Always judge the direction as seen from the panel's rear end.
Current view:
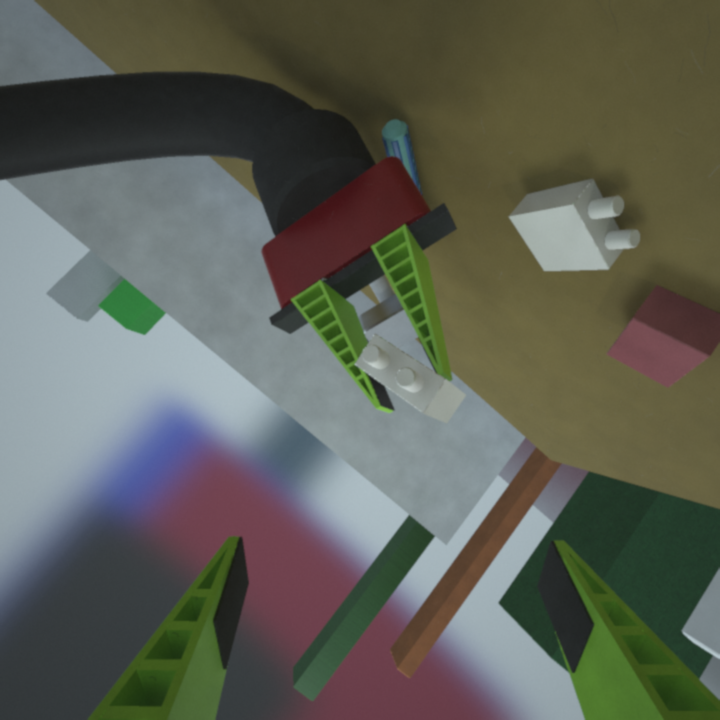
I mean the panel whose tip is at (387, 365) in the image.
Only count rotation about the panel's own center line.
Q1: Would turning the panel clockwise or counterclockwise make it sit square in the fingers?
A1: Counterclockwise

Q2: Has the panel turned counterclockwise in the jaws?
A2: No
